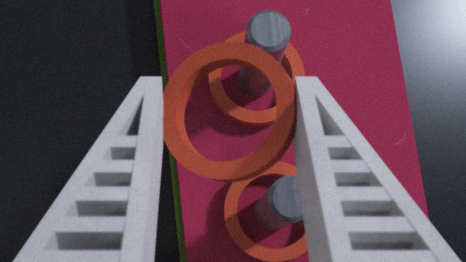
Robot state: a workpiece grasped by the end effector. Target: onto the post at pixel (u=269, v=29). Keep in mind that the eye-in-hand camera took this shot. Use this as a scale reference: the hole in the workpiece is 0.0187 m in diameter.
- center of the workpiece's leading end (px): (231, 114)
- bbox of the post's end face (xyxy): [251, 12, 287, 46]
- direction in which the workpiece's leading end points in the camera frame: [0.32, 0.19, 0.93]
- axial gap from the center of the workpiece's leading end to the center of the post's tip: 11 mm
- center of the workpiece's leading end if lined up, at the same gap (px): (274, 8)
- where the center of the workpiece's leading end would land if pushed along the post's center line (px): (229, 126)
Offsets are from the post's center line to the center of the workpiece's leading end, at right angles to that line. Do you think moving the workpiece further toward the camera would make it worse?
Yes
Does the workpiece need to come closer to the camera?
No.
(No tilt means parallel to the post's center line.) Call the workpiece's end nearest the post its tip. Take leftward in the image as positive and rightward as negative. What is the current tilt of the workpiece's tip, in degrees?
-18°
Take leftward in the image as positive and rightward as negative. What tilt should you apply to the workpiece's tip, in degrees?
18°
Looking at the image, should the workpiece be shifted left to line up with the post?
No
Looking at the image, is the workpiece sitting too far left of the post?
Yes
